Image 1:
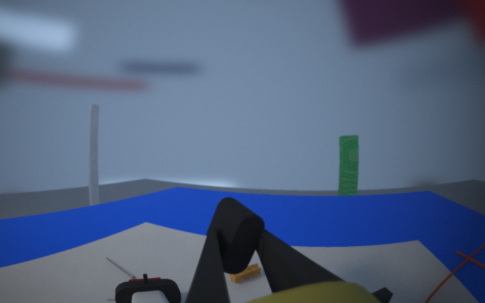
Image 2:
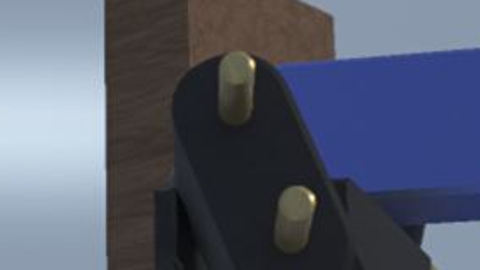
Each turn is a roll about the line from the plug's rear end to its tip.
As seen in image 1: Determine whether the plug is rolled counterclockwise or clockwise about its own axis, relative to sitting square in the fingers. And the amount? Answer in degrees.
clockwise, 20°

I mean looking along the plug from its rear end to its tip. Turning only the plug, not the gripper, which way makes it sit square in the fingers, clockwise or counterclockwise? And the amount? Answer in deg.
counterclockwise, 20°
